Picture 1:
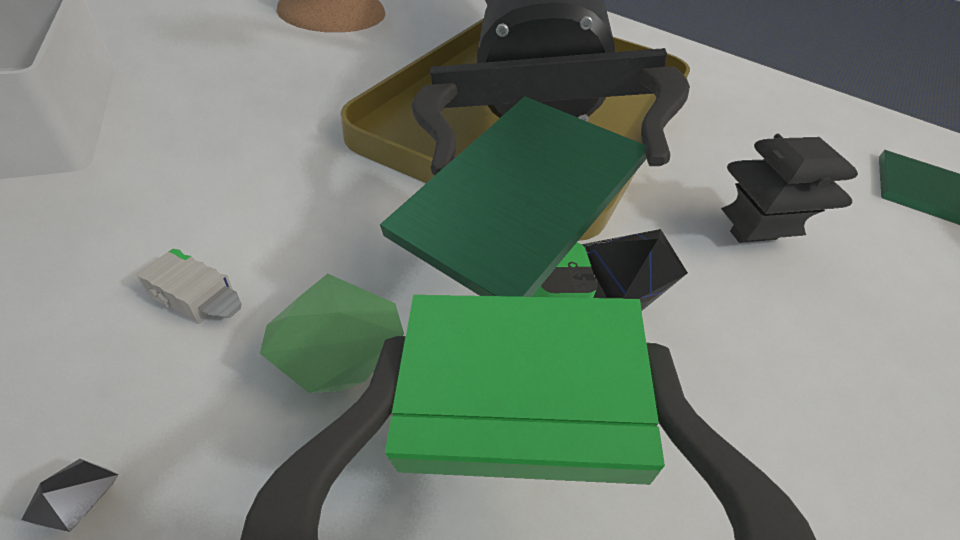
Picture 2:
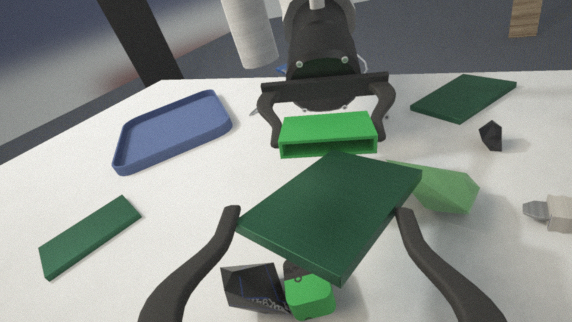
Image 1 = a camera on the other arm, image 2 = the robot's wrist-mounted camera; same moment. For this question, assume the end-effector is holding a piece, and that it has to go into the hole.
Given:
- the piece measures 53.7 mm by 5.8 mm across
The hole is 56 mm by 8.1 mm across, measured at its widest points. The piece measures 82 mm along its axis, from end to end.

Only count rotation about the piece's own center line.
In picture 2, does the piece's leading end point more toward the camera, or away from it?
away
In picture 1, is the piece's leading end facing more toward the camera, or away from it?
toward
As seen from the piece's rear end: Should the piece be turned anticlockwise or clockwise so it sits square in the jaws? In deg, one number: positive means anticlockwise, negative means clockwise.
-4
